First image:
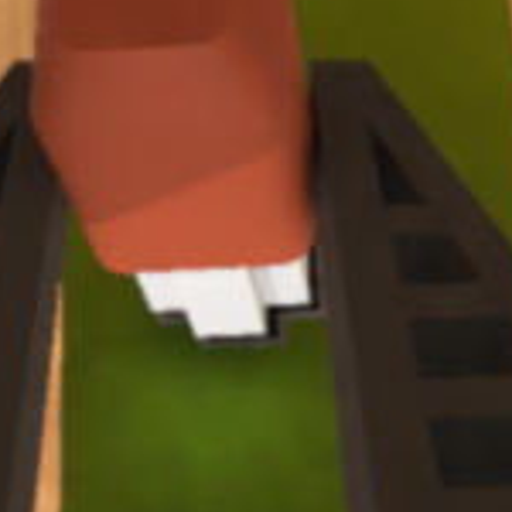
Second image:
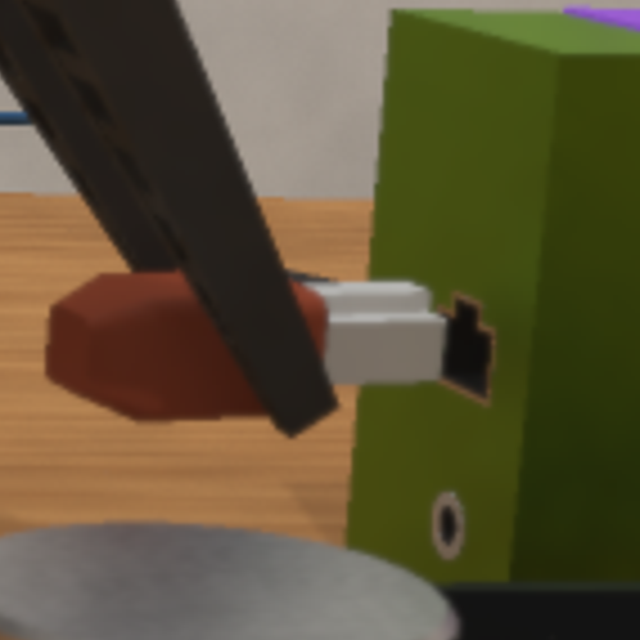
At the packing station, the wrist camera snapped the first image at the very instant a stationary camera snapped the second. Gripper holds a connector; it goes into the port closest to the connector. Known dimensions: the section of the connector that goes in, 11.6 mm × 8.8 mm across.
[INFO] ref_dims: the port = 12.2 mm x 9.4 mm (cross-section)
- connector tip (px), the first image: (230,267)
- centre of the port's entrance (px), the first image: (241,271)
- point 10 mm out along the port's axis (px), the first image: (242,220)
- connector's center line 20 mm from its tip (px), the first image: (194,151)
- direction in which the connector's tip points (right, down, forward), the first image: [0.14, 0.58, 0.80]
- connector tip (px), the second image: (414,336)
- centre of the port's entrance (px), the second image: (463,355)
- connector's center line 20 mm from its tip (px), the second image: (248,343)
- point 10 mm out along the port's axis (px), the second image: (377,356)
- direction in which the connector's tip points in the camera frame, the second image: [0.92, -0.03, 0.39]
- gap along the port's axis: 6 mm
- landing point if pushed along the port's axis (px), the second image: (469,336)
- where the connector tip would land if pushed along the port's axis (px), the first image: (230,298)
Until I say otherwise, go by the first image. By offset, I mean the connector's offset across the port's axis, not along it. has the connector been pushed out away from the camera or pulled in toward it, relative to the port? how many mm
pulled in toward the camera, 2 mm
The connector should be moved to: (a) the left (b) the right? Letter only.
b
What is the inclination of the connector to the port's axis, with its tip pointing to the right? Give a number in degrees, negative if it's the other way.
6.7
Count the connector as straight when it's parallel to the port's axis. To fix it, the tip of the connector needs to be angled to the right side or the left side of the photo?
It needs to be angled to the left side.
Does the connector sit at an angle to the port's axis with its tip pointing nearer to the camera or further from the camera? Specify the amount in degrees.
0.4° further
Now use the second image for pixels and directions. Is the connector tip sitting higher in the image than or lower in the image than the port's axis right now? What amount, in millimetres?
2 mm higher
